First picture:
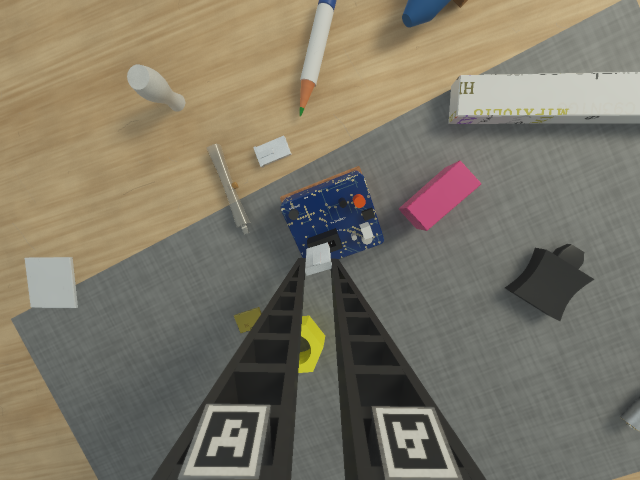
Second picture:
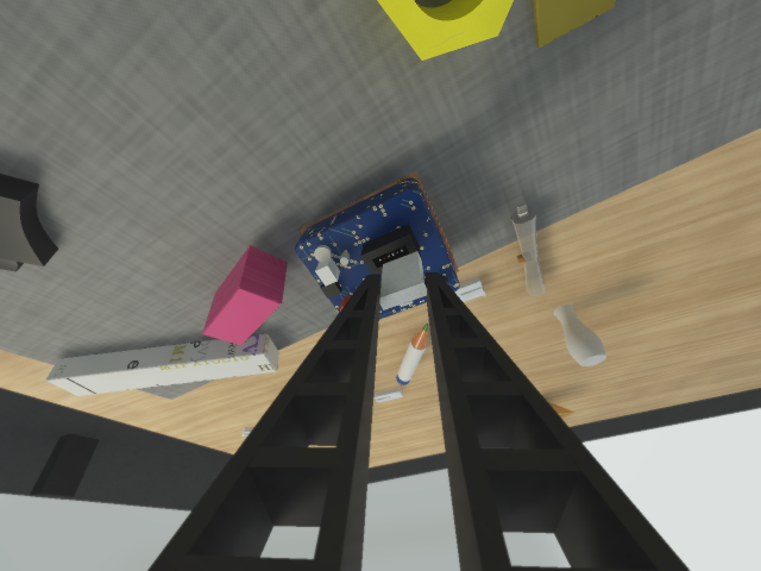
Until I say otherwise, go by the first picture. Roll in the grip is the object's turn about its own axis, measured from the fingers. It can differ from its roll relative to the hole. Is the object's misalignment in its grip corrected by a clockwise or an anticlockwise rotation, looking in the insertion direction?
Clockwise
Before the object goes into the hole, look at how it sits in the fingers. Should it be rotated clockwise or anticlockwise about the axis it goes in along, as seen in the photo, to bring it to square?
It should be rotated clockwise.
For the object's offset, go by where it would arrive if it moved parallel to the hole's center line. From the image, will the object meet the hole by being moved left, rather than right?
No
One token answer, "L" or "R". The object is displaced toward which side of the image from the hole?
L
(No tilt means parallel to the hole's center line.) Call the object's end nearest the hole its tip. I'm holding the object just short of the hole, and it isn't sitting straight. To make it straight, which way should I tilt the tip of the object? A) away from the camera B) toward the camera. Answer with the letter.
A
